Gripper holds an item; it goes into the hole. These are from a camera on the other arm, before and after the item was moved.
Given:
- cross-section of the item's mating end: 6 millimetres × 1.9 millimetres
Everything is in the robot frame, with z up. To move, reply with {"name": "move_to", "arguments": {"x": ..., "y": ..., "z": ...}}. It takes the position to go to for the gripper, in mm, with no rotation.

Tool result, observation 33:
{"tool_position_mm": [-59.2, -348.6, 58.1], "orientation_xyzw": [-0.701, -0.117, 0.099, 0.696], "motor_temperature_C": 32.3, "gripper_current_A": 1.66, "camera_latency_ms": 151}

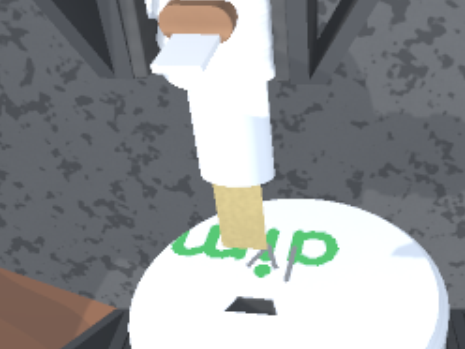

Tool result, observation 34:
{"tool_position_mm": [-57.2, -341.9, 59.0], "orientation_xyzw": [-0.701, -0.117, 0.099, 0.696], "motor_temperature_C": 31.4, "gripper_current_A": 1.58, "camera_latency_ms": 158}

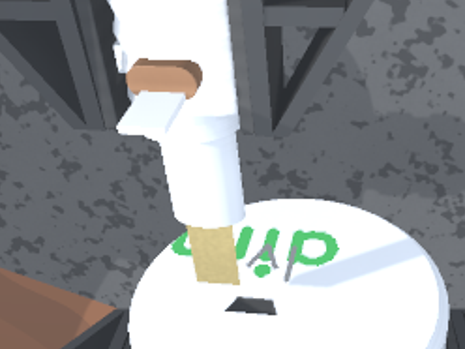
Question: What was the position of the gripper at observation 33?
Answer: [-59.2, -348.6, 58.1]
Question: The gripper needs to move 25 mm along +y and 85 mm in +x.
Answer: {"name": "move_to", "arguments": {"x": 27.8, "y": -316.9, "z": 59.0}}
